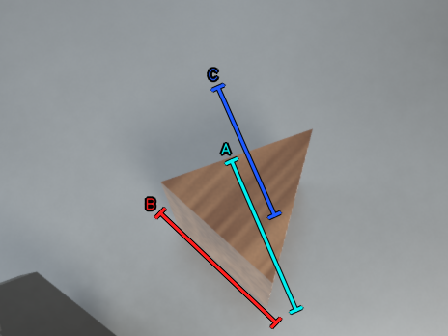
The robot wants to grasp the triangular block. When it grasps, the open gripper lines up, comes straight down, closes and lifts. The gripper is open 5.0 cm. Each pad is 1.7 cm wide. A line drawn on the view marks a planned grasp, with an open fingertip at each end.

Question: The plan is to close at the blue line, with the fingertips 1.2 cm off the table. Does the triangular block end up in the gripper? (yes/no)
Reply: no
